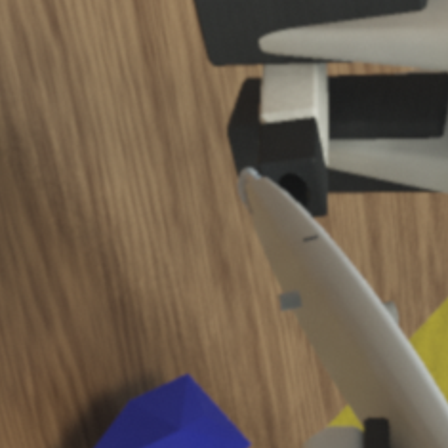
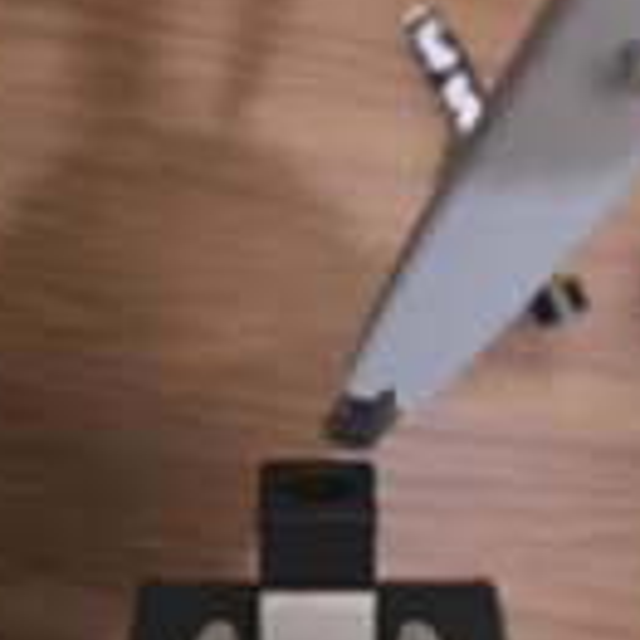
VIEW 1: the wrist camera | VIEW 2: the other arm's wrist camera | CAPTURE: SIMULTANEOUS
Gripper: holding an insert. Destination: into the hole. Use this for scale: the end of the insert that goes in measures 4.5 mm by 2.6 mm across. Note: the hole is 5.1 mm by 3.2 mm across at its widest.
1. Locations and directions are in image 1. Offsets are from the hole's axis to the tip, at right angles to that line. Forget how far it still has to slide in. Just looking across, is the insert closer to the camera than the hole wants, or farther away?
closer
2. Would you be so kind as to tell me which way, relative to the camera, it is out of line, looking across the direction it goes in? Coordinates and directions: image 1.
Toward the camera
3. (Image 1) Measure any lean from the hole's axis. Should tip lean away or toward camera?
toward
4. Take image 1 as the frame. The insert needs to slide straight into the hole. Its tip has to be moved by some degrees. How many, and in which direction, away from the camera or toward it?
24.1 degrees, toward the camera.
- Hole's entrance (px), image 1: (292, 193)
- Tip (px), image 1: (250, 188)
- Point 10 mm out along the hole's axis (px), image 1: (291, 257)
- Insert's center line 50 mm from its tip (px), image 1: (376, 371)
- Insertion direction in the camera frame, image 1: [0.00, -0.65, 0.76]
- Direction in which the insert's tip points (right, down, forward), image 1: [-0.23, -0.29, 0.93]
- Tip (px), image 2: (348, 436)
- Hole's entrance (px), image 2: (317, 485)
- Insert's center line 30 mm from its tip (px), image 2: (545, 159)
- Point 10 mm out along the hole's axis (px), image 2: (317, 369)
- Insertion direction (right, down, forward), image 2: [0.00, 0.86, 0.50]
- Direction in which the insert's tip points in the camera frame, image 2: [-0.35, 0.63, 0.70]
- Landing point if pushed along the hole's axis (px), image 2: (348, 447)
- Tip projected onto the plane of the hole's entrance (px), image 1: (250, 182)
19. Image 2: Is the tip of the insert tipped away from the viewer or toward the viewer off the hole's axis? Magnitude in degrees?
Away, 17.5°
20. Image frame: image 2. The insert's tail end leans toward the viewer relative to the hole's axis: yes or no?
Yes
